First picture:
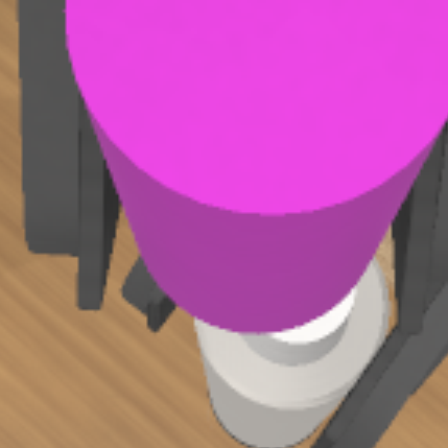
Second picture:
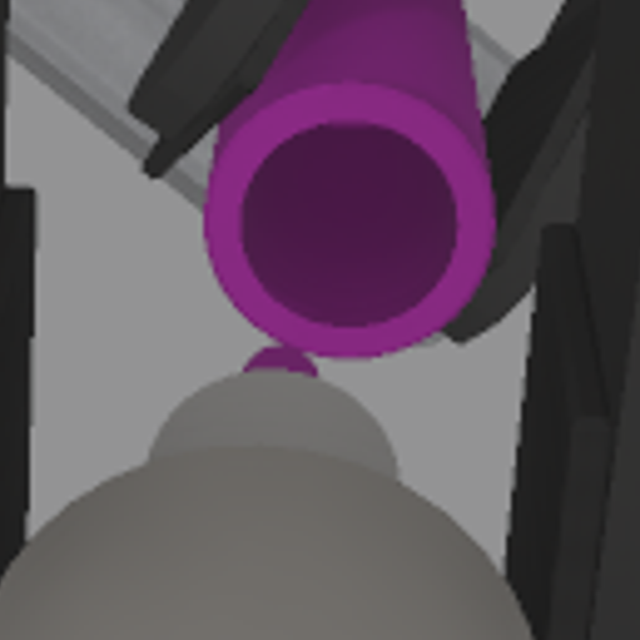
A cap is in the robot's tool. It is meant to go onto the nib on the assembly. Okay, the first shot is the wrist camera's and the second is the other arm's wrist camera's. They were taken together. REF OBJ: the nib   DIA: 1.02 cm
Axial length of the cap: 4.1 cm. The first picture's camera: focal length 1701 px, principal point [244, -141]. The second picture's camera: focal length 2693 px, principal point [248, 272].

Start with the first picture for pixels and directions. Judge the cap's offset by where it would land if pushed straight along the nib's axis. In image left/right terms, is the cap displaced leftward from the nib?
Yes
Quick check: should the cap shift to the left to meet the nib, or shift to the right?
It should shift to the right.
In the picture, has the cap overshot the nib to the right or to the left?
It has overshot to the left.
